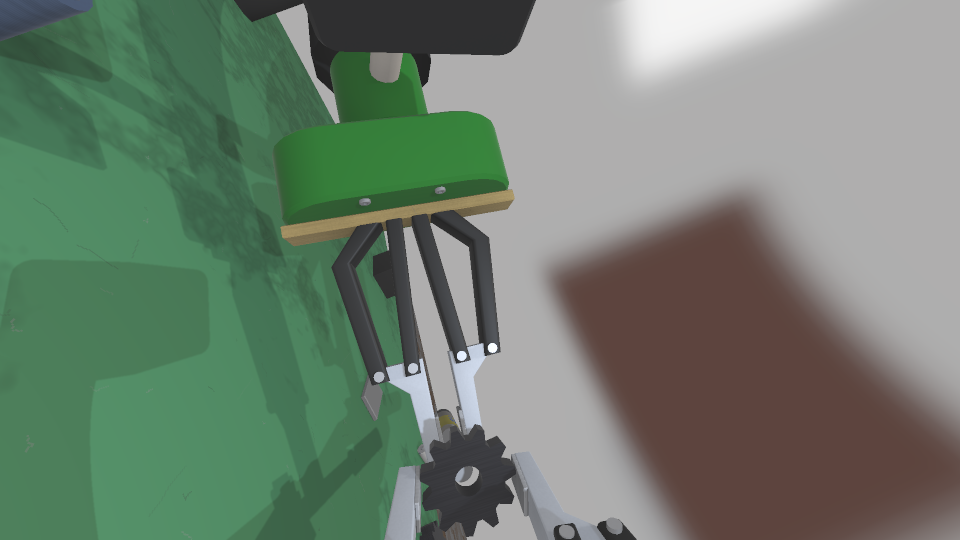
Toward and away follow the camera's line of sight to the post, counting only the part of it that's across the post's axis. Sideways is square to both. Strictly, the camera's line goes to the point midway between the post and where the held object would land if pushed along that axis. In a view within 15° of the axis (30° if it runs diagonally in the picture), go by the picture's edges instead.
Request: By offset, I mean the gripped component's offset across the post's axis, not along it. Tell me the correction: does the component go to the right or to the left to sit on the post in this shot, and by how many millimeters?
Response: To the left, 1.4 millimeters
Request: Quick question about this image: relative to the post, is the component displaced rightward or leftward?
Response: It's displaced rightward.
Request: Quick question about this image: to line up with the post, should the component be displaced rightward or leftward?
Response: It should be displaced leftward.
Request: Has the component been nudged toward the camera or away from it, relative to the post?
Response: Away from it
